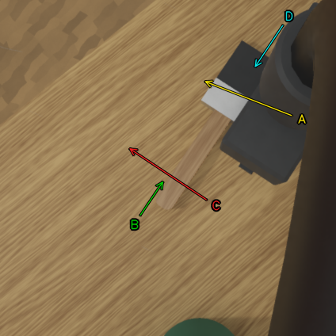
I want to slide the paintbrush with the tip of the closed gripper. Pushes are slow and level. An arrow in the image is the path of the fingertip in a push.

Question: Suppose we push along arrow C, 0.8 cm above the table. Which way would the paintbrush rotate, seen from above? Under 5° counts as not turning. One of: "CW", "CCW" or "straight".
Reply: CW
